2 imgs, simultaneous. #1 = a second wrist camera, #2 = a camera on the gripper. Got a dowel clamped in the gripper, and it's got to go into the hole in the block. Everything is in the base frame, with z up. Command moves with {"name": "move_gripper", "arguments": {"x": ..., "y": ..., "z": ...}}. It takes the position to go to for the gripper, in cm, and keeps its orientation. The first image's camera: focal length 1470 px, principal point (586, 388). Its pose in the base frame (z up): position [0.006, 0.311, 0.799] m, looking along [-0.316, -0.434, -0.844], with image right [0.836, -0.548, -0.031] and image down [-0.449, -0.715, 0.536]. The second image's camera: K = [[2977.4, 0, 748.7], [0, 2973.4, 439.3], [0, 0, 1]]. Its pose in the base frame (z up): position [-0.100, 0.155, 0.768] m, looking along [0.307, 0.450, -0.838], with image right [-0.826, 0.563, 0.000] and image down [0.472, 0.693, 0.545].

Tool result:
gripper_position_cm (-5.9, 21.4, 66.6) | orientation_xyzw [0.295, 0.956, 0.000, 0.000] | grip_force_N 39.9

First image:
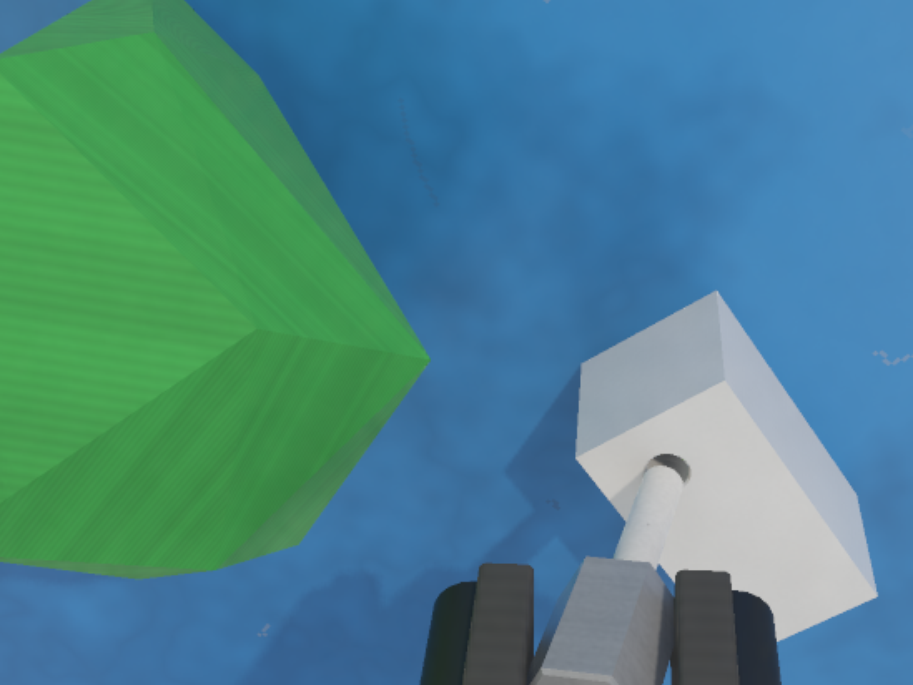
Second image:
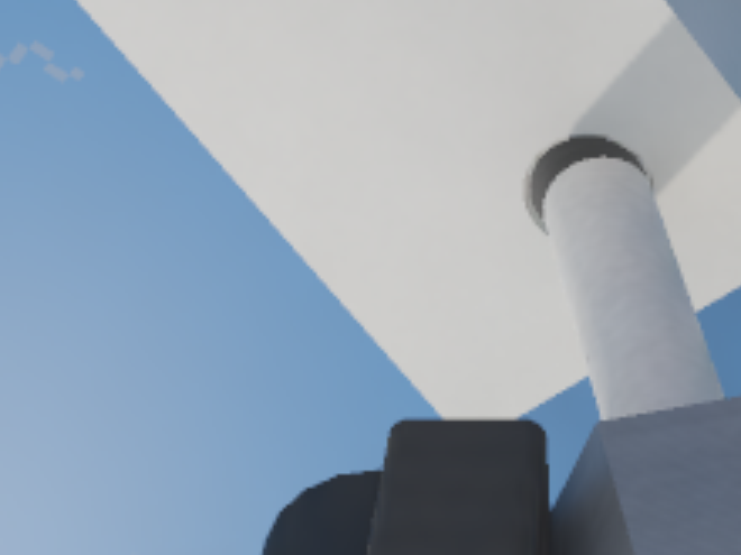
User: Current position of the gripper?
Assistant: (-5.9, 21.4, 66.6)

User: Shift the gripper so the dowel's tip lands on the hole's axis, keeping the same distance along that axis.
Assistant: {"name": "move_gripper", "arguments": {"x": -5.8, "y": 21.4, "z": 66.6}}
